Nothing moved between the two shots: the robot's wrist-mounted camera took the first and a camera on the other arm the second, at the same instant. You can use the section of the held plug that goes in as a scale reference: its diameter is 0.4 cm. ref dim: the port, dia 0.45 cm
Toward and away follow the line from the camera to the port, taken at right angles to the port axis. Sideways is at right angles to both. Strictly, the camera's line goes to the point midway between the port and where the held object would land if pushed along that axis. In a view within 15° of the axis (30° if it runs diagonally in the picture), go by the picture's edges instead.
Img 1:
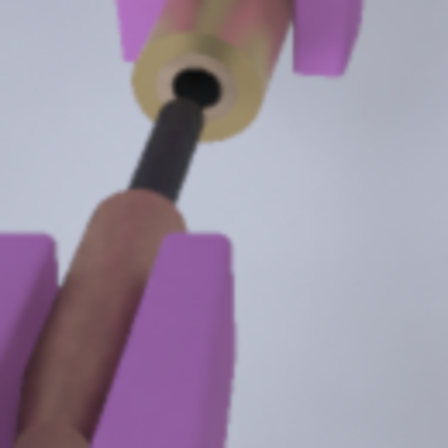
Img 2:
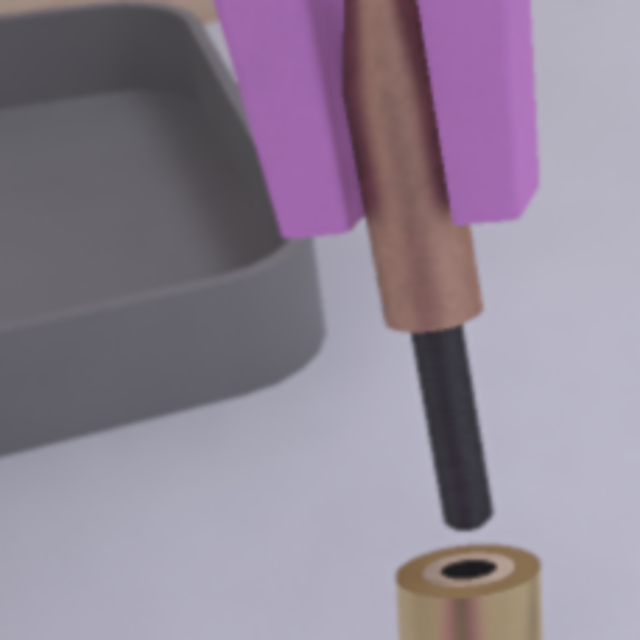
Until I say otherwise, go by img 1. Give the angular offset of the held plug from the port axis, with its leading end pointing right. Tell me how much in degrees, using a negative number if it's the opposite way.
-1

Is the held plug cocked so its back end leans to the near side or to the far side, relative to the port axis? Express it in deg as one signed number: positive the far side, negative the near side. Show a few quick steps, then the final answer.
If it were straight, the held plug would be seen about 39° from end-on
It's seen about 30° from end-on
Its back end leans 39 - 30 = 9° to the near side, so its leading end points to the far side
So: -9

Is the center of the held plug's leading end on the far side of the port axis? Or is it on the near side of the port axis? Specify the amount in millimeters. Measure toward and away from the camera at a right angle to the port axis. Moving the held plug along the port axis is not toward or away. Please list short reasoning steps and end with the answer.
Img 1: leading end at (182, 116), port at (197, 88)
Img 2: leading end at (469, 523), port at (468, 569)
Let g be the gap along the axis, d the offset away from img 1's camera, and s the offset to the right in img 1
s ≈ -0.2 mm
In img 1 it looks 2.5 mm out along the axis: 0.62 g + 0.78 d = 2.5
In img 2 it looks 3.7 mm out along the axis: 0.93 g + 0.3 d + 0.21 s = 3.7
Solving: g = 4.0 mm, d = 0.0 mm
So: 0.0 mm
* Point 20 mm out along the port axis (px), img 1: (131, 243)
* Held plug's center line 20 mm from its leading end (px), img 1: (132, 248)
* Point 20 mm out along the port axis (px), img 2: (458, 329)
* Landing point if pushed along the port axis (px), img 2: (471, 569)
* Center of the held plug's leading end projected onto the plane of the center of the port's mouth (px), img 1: (194, 88)
